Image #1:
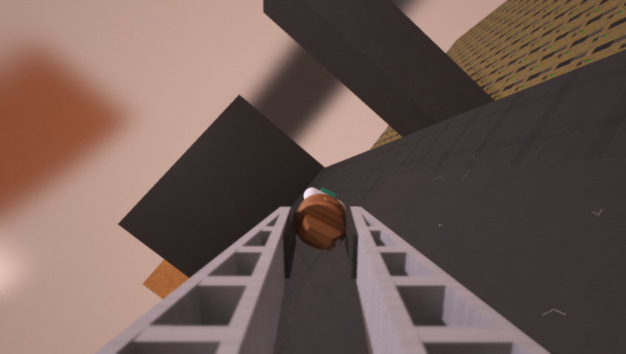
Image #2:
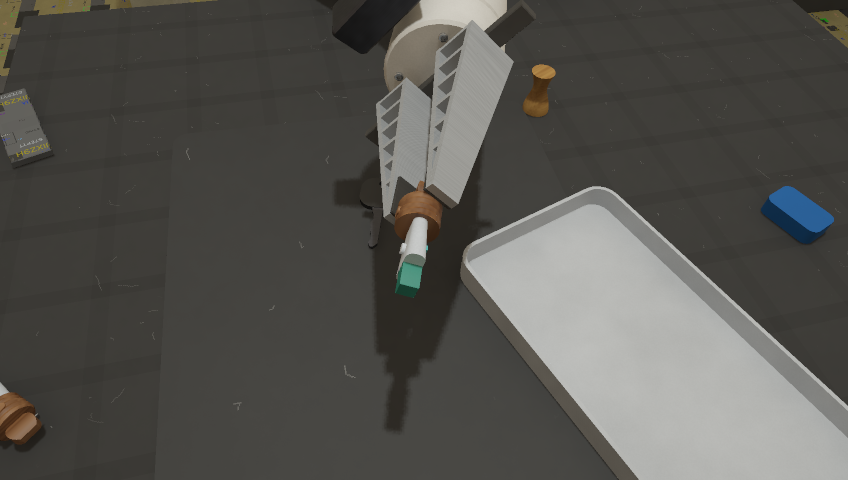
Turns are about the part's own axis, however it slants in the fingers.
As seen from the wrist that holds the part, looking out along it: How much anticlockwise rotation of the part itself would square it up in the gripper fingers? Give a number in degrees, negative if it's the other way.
27
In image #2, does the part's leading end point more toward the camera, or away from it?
toward
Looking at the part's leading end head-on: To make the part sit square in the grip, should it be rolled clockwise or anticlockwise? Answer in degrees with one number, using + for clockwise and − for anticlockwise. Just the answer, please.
27
